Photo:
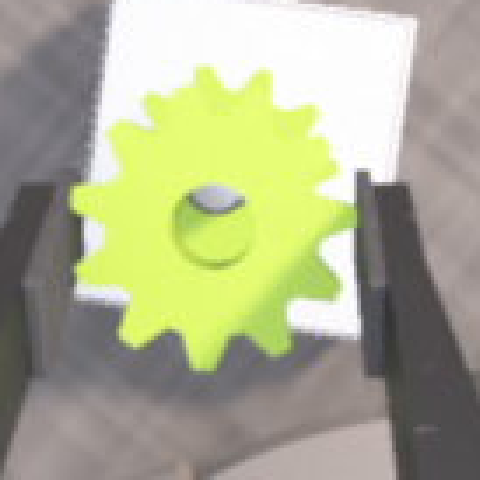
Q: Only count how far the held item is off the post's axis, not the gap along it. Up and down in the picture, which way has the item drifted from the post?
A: Down

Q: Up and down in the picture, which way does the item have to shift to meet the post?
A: Up
